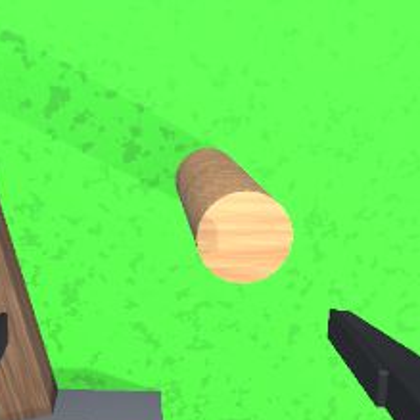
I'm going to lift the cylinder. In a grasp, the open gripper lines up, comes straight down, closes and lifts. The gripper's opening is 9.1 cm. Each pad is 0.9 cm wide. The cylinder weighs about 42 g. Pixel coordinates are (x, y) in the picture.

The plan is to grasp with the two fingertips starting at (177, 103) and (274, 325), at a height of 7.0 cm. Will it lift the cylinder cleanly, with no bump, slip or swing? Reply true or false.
true
